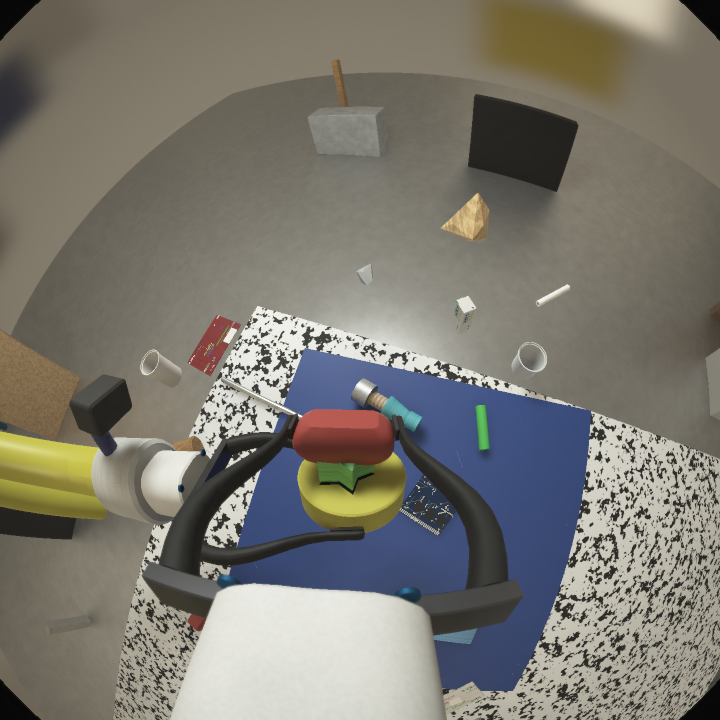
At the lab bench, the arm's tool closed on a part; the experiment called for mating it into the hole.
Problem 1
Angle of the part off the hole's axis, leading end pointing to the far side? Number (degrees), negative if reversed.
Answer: -0.2
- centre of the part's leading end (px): (345, 470)
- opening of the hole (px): (345, 473)
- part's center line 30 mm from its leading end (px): (343, 426)
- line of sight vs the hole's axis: 43.8°
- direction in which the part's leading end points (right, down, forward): [0.00, 0.91, 0.41]
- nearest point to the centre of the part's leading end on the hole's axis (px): (345, 471)
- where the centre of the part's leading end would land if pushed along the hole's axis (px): (345, 473)
